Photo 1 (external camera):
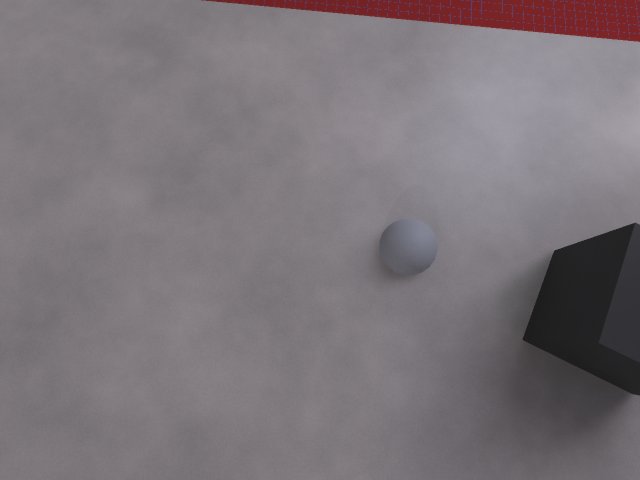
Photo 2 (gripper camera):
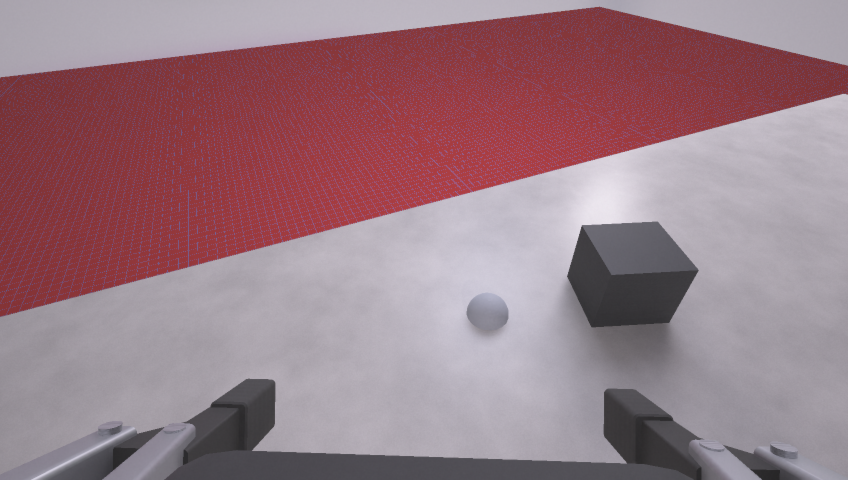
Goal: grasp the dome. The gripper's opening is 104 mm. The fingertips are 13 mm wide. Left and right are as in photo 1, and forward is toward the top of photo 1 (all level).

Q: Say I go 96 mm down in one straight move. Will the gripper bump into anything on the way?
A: No
